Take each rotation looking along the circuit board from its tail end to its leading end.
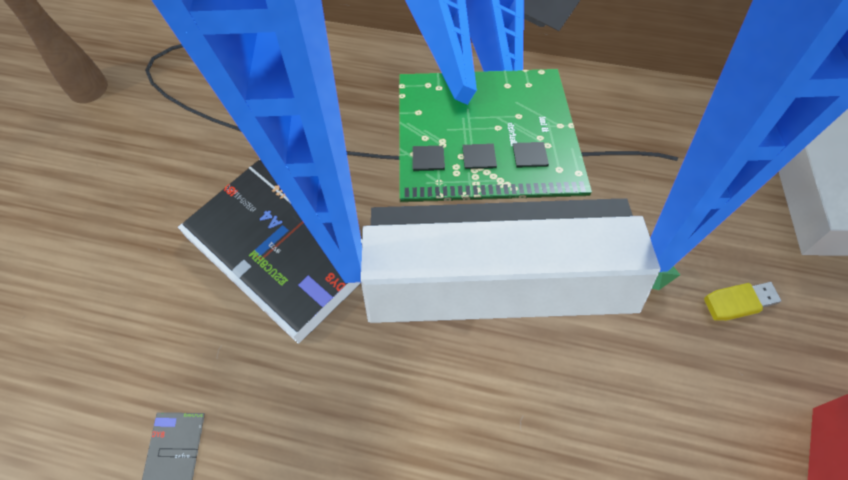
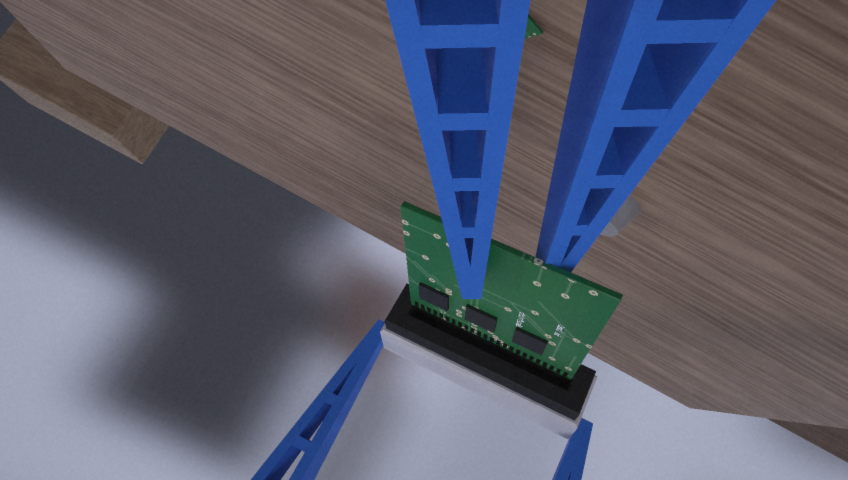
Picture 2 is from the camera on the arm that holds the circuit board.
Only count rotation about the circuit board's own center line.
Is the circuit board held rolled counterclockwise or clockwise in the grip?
clockwise
